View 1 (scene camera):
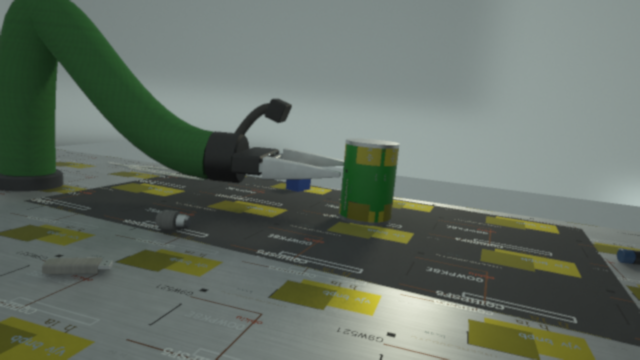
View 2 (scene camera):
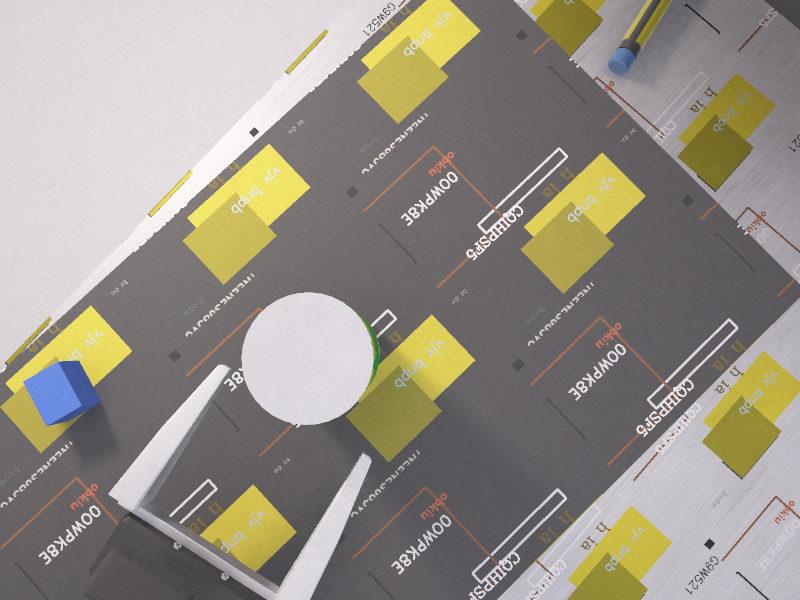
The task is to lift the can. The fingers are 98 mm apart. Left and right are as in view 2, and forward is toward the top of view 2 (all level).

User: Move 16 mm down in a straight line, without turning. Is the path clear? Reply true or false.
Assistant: true
